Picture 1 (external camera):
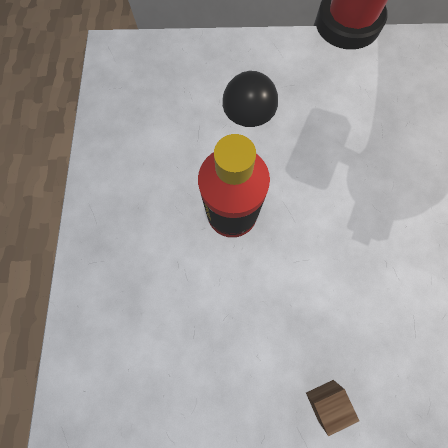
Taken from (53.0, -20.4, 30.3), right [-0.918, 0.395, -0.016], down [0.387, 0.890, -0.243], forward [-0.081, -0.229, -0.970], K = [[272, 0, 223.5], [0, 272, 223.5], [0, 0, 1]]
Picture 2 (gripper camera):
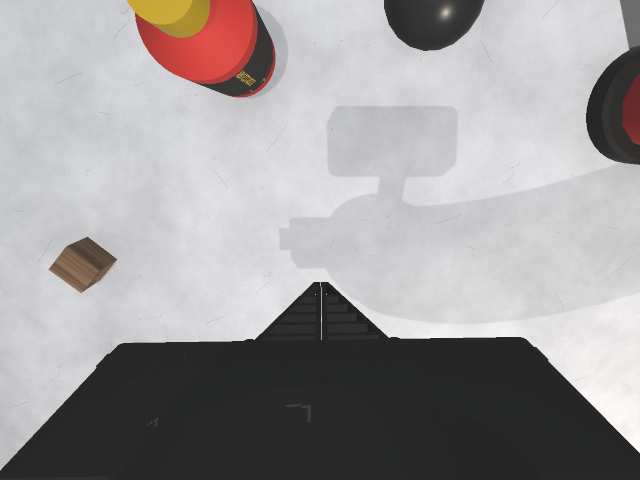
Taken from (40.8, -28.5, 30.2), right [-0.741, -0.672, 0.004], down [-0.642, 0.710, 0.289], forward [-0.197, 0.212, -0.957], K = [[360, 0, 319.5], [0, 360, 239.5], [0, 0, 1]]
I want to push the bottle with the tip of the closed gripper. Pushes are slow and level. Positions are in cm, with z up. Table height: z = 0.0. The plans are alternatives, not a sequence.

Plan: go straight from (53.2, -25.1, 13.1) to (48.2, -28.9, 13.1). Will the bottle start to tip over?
Yes.

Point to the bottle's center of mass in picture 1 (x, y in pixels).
(233, 195)

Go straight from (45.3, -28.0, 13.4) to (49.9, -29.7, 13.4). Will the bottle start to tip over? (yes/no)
yes
